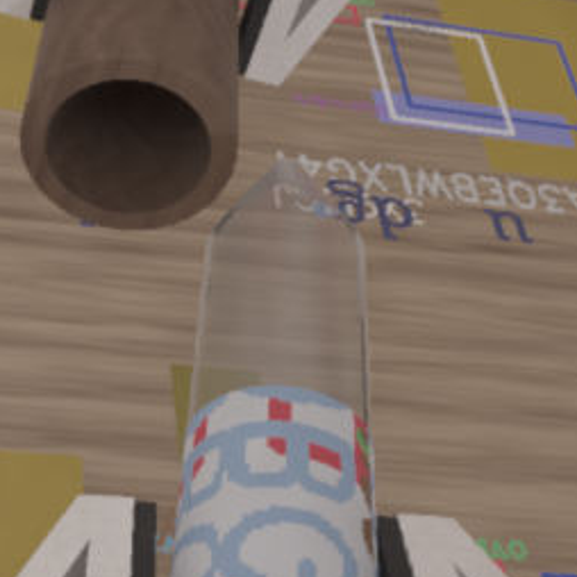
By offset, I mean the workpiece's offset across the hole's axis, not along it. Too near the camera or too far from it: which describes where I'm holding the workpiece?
Too far from it.

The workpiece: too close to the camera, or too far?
Too far

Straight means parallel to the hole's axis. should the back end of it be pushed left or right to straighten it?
right

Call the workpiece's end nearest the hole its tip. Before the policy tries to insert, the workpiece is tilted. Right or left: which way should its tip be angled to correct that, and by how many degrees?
Left, 2.6 degrees

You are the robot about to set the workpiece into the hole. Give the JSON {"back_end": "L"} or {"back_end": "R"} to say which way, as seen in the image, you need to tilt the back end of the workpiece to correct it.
{"back_end": "R"}

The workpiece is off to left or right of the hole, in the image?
Right
